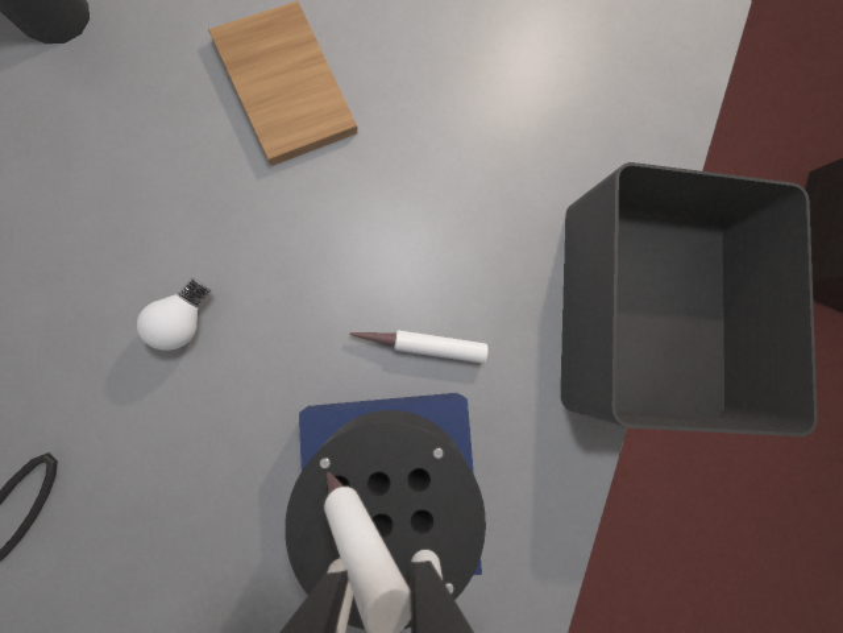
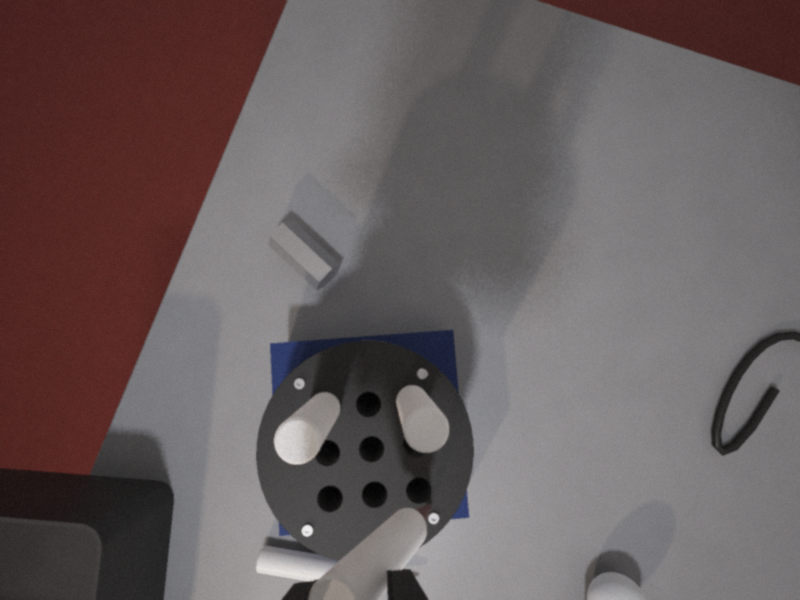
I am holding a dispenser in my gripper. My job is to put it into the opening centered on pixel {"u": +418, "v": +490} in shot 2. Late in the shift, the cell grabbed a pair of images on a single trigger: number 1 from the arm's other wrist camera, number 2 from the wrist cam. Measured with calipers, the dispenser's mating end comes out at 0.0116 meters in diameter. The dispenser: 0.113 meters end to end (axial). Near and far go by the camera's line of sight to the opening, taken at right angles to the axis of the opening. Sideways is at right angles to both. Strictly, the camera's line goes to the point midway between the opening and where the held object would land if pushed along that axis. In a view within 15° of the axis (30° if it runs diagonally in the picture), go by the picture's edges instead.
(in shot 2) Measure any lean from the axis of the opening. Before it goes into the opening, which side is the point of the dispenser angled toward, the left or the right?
It's angled toward the right.

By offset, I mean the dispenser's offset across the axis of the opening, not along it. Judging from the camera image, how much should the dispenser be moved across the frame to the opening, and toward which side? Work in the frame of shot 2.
3.2 mm toward the left

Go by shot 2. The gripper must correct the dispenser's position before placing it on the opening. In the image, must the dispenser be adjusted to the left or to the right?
To the left

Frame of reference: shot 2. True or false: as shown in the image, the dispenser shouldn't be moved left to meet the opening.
False

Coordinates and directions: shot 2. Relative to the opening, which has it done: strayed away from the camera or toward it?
away

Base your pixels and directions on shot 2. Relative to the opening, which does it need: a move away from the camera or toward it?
toward

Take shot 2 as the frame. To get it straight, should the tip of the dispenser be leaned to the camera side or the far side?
Lean it 11° to the camera side.

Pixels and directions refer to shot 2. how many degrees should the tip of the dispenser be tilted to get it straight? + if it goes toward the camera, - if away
+11°

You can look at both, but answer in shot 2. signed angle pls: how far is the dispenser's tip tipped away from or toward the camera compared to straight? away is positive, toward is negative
+11°
